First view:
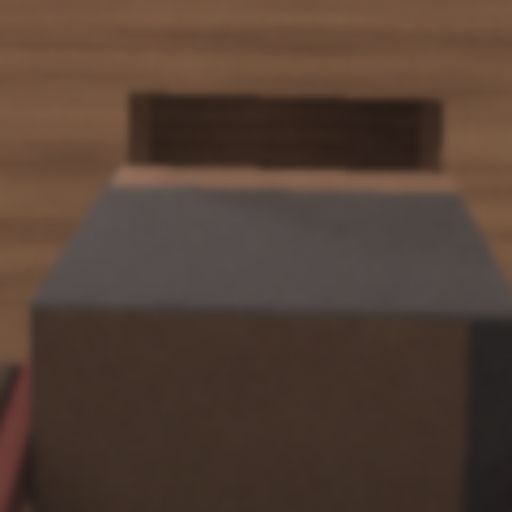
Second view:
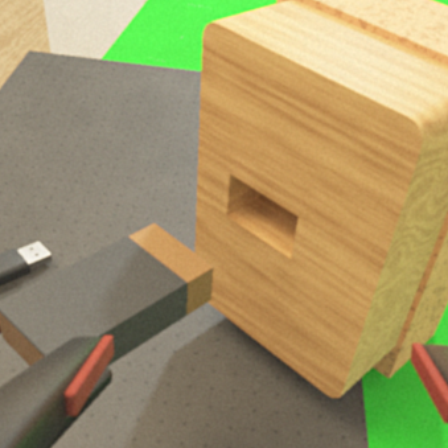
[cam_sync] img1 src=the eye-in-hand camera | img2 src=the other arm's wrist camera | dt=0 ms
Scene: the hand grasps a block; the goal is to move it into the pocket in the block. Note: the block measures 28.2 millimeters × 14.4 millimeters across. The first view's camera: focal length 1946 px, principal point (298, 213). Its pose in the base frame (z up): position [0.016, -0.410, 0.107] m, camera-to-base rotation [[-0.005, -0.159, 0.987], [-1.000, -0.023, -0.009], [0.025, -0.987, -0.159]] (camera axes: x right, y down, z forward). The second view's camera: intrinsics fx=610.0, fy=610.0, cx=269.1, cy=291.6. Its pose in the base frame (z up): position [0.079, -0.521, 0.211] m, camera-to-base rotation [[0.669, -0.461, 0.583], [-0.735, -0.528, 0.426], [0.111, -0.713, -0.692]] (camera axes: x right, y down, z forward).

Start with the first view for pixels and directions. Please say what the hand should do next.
It's lined up and straight, so push it straight in.
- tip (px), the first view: (282, 252)
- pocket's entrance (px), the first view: (284, 186)
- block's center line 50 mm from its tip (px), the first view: (276, 402)
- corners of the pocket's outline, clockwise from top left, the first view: (128, 91), (444, 99), (437, 279), (126, 272)
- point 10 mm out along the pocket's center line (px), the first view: (284, 201)
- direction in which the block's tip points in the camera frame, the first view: [0.00, -0.16, 0.99]
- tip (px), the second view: (183, 260)
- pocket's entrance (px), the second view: (260, 216)
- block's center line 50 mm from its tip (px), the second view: (48, 337)
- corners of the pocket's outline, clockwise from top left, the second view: (229, 173), (298, 216), (290, 258), (226, 215)
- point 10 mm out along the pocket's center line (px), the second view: (241, 227)
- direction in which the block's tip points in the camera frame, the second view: [0.67, -0.46, 0.58]
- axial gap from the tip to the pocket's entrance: 37 mm
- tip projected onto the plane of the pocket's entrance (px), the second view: (260, 216)
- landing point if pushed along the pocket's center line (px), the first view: (283, 189)
